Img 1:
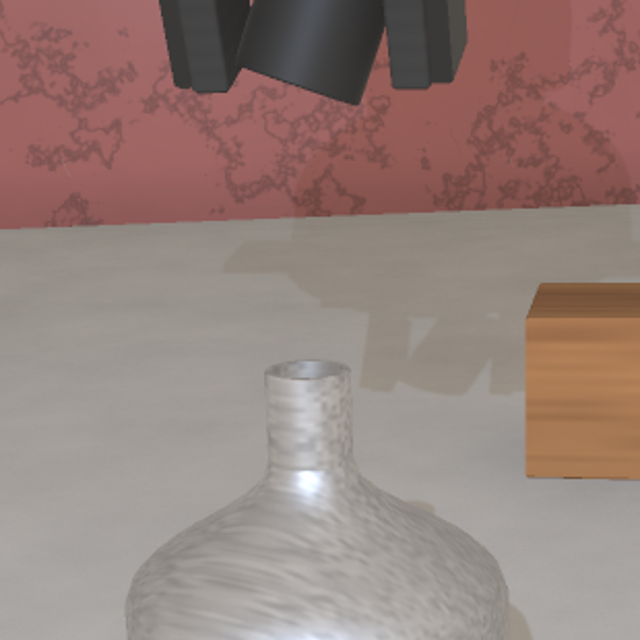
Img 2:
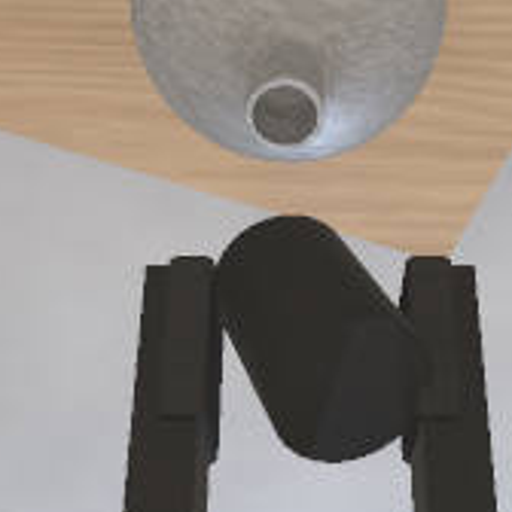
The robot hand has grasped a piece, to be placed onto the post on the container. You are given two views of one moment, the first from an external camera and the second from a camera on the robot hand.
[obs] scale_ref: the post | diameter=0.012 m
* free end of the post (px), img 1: [307, 369]
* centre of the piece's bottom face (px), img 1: [296, 85]
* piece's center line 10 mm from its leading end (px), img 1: [320, 10]
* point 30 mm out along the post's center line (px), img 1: [297, 149]
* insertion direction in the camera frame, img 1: [0.04, 0.95, 0.31]
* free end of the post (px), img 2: [284, 116]
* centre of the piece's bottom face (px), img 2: [281, 280]
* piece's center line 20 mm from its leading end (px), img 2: [339, 371]
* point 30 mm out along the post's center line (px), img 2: [280, 234]
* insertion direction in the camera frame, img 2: [0.00, -0.69, 0.72]
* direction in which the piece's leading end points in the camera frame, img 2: [-0.32, -0.54, 0.78]
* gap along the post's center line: 3.84 cm
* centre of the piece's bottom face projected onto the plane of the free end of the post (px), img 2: [287, 120]
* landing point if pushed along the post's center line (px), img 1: [308, 370]
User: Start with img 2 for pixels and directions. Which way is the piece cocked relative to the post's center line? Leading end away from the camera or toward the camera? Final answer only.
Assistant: away
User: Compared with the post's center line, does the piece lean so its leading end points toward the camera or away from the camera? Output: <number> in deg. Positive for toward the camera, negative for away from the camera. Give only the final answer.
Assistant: -10
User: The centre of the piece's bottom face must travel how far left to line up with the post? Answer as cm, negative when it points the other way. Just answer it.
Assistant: 0.04
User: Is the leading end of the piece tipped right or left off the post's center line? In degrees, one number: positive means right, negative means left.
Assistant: -18
